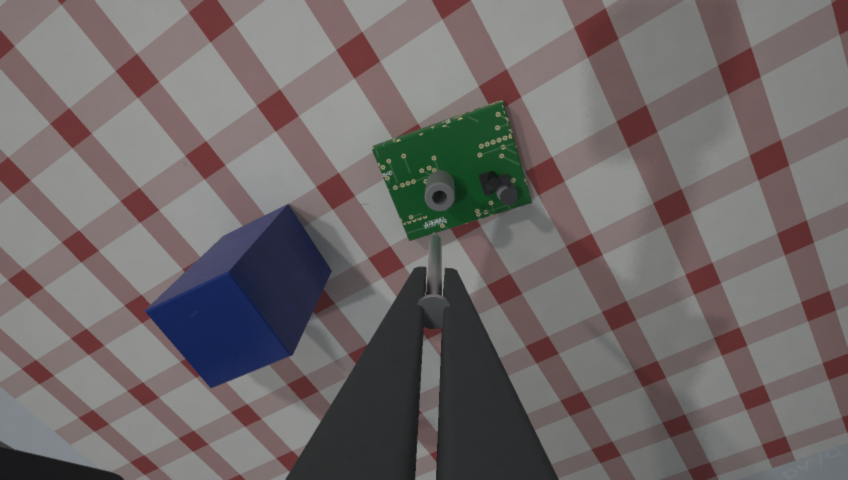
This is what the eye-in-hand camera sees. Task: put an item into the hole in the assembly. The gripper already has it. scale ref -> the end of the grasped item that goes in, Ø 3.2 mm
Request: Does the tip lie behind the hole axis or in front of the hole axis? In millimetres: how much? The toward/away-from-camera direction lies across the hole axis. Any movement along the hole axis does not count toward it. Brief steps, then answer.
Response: Tip at (435, 234), hole at (439, 197)
Gap along the axis ≈ 28.5 mm
Pushed straight in, it lands at (437, 197)
Its miss has a component of 0.1 px away from the viewer
Scale that way ≈ 3.0 px/mm
Offset = 0.1 / 3.0 = 0.0 mm
So: 0.0 mm
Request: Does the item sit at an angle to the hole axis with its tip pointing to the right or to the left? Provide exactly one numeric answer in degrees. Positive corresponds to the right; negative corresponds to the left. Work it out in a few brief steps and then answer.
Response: Tip at (435, 234)
30 mm back along its center line: (434, 292)
If it were straight, that would be at (432, 293)
The difference has a component of 1.4 px to the right
At about 4.92 px/mm, that's 1.4 / 4.92 = 0.3 mm
Its rear end leans asin(0.3 / 30) = 1° that way, so its tip points to the left
So: -1
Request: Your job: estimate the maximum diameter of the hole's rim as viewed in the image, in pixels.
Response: 15 px
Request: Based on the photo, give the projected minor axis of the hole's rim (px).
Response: 14 px
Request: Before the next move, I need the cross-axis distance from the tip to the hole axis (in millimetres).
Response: 0.6 mm
